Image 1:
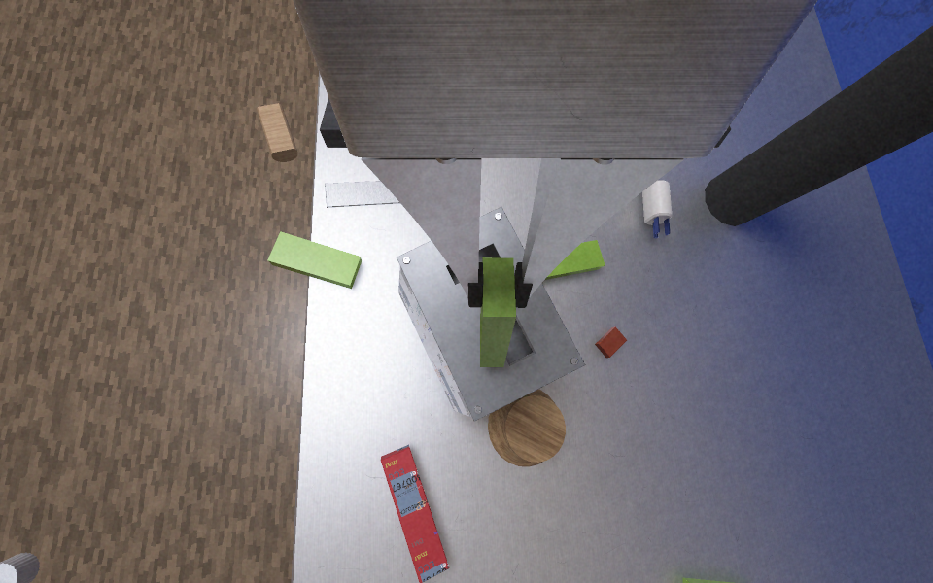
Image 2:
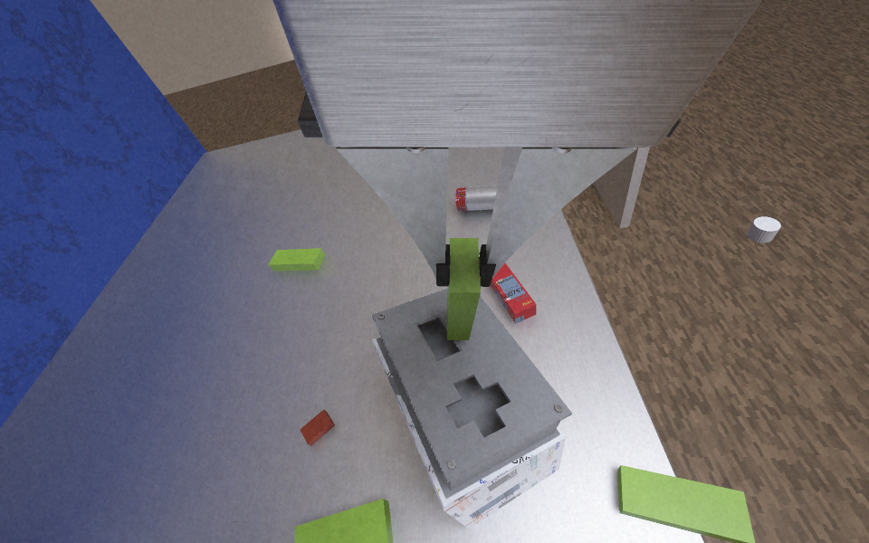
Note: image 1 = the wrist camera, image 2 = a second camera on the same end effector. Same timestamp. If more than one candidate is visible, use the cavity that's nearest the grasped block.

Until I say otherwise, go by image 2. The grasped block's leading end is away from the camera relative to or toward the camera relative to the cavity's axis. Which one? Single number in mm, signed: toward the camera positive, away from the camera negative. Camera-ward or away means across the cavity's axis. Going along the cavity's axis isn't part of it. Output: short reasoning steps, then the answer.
Tip at (457,318), cavity at (438,336)
Gap along the axis ≈ 12.1 mm
Pushed straight in, it lands at (457,329)
Its miss has a component of 7.1 px away from the camera
Scale that way ≈ 1.19 px/mm
Offset = 7.1 / 1.19 = 6.0 mm
=> -6.0
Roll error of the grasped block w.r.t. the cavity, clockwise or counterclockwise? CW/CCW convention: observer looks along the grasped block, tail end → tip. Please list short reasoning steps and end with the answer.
Across its tip, its midline runs from (447,318) to (468,318)
Matched to the cavity, that would run from (448,323) to (467,314)
So it's rolled about 27° clockwise
=> clockwise
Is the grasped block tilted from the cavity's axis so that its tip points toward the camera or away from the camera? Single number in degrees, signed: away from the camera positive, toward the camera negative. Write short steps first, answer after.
If it were straight, the grasped block would be seen about 39° from end-on
It's seen about 20° from end-on
Its tail end leans 39 - 20 = 19° toward the camera, so its tip points away from the camera
=> 19
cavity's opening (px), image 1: (510,335)
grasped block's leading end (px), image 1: (491,343)
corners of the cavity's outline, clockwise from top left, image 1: (488,319), (510,308), (533,352), (510,363)
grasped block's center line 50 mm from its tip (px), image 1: (495,310)
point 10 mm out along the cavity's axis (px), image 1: (512,335)
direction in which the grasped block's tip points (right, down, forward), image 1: [0.02, 0.46, 0.89]
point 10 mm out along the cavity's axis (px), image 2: (438,327)
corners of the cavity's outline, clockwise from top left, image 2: (417,323), (438,315), (460,349), (437,359)
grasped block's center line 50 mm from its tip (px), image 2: (461,286)
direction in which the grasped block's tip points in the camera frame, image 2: [0.02, 0.46, 0.89]
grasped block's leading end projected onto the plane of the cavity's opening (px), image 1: (490,344)
